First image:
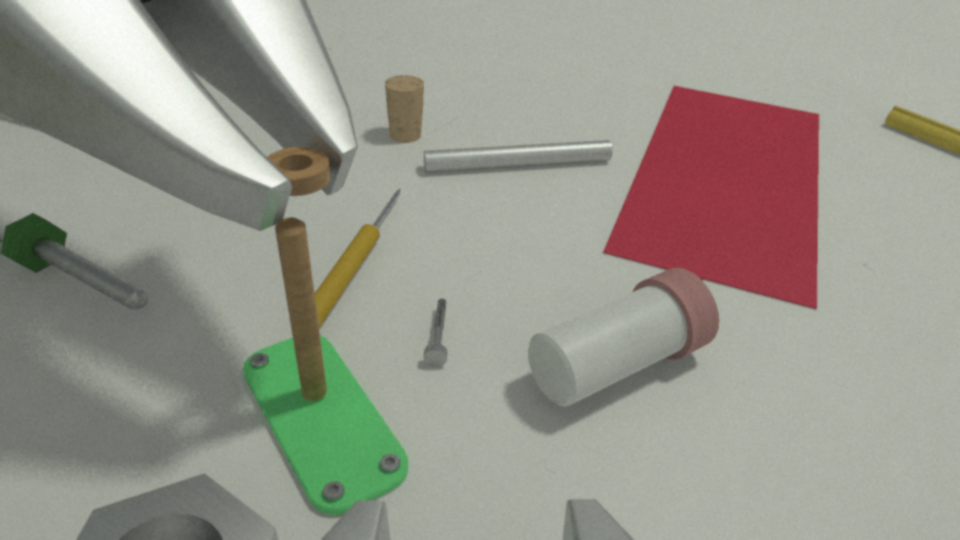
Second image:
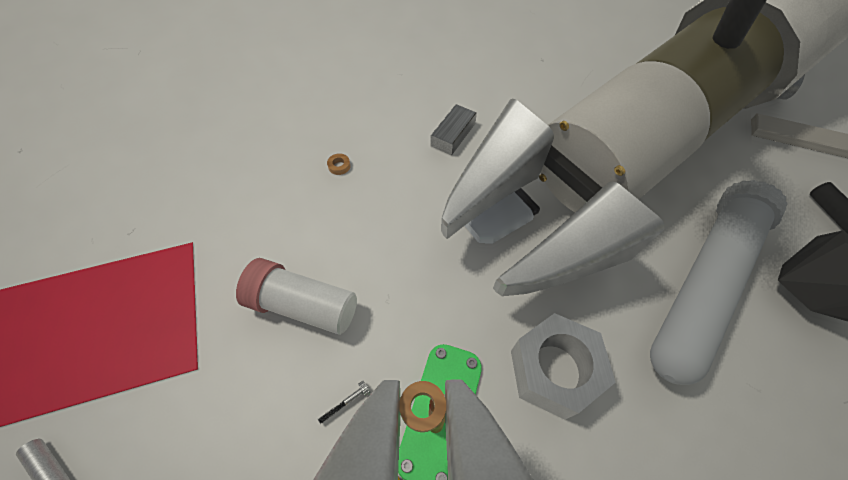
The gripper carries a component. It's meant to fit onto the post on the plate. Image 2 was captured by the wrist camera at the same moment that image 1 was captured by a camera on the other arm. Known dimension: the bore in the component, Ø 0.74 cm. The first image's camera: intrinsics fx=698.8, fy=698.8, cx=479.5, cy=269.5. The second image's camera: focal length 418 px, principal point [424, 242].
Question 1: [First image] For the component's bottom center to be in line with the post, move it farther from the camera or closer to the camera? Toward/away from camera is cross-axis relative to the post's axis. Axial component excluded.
closer
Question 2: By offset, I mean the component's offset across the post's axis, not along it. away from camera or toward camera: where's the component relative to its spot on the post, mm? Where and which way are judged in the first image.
away from camera, 5.3 mm
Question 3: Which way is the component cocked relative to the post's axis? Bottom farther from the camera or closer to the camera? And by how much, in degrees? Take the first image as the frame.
0.0°
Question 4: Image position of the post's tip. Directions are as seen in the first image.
[289, 223]
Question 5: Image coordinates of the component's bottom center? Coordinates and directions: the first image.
[298, 179]
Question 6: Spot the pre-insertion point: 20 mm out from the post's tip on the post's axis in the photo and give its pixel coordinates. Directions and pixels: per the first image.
[278, 144]
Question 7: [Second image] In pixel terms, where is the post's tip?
[439, 403]
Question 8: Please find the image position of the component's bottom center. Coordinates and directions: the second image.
[422, 407]
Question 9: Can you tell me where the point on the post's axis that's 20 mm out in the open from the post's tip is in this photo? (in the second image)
[442, 391]
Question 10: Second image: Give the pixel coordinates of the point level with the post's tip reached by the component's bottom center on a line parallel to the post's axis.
[422, 411]
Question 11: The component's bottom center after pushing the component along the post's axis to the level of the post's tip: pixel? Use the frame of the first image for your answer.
[301, 208]
